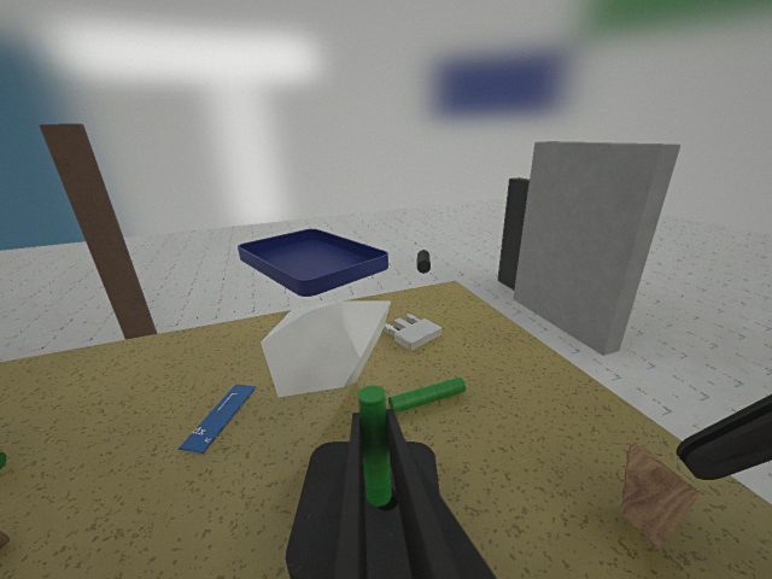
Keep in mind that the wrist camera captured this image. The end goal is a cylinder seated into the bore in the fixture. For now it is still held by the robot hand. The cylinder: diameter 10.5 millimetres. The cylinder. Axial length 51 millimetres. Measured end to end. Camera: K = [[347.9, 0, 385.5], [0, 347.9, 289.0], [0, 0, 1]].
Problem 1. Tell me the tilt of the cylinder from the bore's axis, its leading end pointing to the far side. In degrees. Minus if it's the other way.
-5.3
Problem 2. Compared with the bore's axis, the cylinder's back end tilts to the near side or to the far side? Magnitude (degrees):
5.3° to the far side
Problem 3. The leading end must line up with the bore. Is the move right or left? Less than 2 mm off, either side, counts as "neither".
right
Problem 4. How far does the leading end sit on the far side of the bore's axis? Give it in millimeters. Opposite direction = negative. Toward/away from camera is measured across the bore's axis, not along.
-2.5
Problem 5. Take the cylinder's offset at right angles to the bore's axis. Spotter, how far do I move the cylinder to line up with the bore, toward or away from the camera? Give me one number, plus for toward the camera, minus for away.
-2.5 mm
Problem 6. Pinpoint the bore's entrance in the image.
(386, 498)
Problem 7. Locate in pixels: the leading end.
(379, 494)
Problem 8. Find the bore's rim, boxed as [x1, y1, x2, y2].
[374, 487, 398, 510]
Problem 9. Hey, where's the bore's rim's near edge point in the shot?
(387, 510)
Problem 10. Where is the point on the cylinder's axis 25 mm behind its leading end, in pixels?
(375, 448)
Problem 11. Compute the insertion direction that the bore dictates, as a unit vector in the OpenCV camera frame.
[0.03, 0.91, 0.42]
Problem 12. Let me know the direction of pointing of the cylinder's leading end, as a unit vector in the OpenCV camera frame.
[0.05, 0.94, 0.33]
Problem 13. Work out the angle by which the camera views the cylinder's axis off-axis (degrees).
40.2
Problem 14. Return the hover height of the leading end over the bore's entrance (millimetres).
6.4
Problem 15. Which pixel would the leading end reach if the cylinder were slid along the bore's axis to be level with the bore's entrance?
(379, 504)
